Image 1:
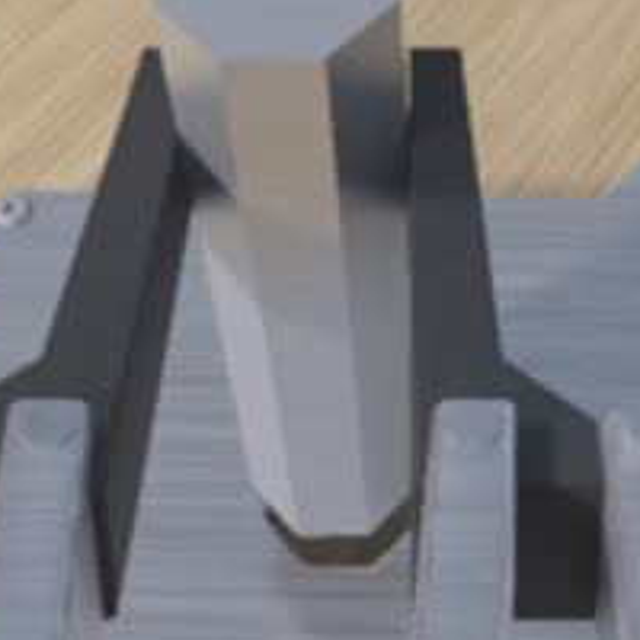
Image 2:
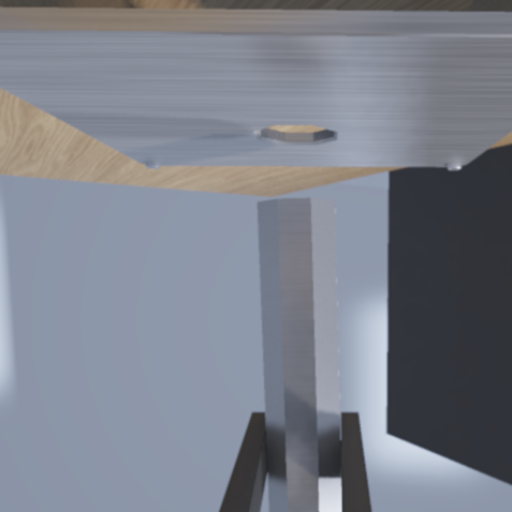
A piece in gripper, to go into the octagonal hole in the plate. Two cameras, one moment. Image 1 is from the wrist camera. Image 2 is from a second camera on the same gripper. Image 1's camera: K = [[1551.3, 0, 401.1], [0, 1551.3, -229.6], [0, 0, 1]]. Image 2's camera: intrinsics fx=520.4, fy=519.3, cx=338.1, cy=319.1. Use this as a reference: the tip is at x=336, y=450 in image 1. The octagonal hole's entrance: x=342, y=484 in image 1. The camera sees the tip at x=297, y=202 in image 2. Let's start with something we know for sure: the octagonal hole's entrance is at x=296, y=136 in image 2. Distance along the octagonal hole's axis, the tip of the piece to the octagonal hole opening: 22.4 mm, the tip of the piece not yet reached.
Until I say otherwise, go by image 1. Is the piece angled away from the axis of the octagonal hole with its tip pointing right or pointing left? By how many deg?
Right, 1.3°

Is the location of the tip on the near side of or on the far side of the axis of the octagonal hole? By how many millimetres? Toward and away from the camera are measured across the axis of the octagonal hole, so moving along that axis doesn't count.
Near side, 4.0 mm

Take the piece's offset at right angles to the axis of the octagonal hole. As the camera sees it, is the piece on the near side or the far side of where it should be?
the near side

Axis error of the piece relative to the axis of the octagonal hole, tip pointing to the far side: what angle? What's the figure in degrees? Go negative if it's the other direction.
-0.2

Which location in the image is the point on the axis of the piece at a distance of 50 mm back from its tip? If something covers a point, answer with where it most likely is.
x=316, y=284

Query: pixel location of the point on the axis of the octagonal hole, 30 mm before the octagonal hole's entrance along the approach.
x=337, y=401

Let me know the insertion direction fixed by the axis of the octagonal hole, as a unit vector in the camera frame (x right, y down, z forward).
[0.00, 0.73, 0.68]

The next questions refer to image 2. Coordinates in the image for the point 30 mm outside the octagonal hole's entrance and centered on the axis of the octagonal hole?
x=297, y=227

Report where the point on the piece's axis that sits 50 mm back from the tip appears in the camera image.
x=301, y=352

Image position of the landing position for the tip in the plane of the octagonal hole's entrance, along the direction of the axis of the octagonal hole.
x=296, y=133

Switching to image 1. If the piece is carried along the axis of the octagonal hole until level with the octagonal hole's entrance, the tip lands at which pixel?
x=340, y=509
